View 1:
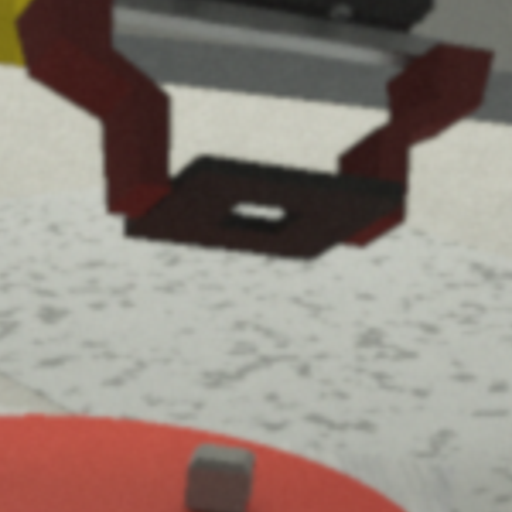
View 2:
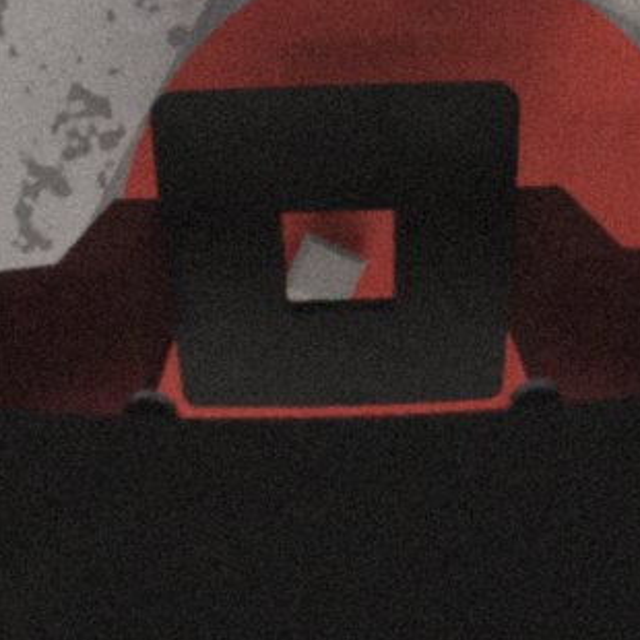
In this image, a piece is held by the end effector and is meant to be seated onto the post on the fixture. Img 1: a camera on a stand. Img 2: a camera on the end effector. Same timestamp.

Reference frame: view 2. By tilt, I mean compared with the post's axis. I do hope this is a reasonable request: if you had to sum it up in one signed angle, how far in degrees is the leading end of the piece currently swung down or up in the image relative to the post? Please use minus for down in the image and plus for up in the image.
+31°

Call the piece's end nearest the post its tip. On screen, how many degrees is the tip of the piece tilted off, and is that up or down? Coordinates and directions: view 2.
31°, up

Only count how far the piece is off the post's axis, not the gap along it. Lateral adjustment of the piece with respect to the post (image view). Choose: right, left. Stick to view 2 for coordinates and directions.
Right

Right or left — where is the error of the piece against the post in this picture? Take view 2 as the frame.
Left

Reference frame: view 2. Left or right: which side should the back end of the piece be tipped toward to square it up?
Right

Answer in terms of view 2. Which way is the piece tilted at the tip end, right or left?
Right

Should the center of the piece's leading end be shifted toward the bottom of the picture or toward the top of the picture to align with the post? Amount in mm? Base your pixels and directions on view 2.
0.8 mm up

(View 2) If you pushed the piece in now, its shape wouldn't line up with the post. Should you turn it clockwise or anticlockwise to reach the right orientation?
Turn it clockwise.

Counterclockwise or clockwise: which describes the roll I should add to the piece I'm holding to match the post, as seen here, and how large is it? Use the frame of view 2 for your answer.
Clockwise, 28°.
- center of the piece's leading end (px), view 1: (259, 220)
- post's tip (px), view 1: (223, 453)
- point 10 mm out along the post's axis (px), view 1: (227, 413)
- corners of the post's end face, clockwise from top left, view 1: (203, 443), (248, 449), (242, 463), (197, 457)
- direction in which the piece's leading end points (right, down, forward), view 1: [-0.02, 0.99, -0.16]
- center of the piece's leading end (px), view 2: (339, 251)
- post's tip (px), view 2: (324, 275)
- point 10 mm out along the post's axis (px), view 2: (329, 271)
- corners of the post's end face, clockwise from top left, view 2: (312, 242), (357, 263), (337, 308), (291, 287)
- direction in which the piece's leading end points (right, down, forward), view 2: [0.02, -0.29, 0.96]
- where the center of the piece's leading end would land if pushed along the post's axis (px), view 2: (309, 278)
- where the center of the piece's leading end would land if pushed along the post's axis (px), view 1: (235, 451)
